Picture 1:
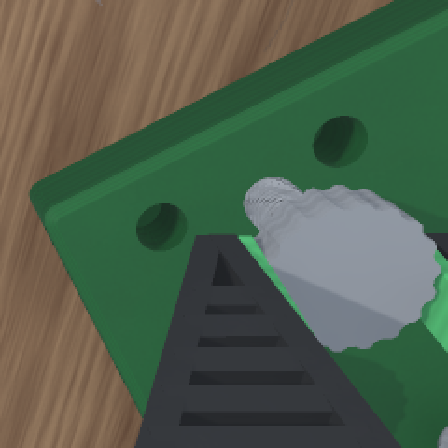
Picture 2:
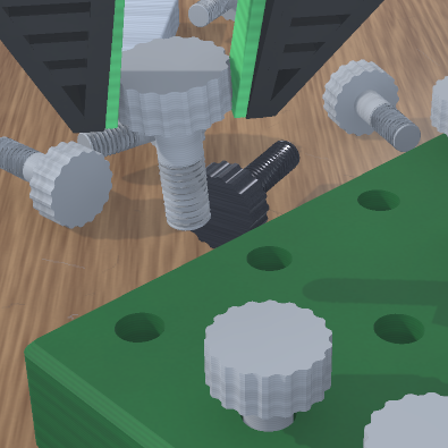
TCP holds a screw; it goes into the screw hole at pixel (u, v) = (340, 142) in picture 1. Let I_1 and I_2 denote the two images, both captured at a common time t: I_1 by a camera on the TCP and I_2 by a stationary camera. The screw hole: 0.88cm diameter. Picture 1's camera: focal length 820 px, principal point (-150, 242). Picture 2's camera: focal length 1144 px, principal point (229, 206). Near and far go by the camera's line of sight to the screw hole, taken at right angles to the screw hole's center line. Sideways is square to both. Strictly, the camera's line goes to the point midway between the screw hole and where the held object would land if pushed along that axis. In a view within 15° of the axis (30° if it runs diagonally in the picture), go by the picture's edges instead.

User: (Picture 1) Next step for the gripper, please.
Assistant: Tilt the screw's back end 6° up in the image and 3° away from the camera, pivoting on its tip. Move the screw 12.6 mm up in the image and 12.7 mm away from the camera. Then guide it straight in.
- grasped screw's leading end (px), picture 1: (270, 200)
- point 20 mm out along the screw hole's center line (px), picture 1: (409, 165)
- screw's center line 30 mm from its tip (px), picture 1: (349, 278)
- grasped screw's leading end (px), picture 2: (188, 218)
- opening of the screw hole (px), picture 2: (269, 258)
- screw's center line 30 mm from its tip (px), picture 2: (169, 66)
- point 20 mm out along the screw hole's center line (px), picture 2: (269, 164)
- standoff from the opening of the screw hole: 15.2 mm
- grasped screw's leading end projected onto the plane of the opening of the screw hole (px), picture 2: (191, 290)
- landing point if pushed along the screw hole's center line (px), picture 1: (233, 179)
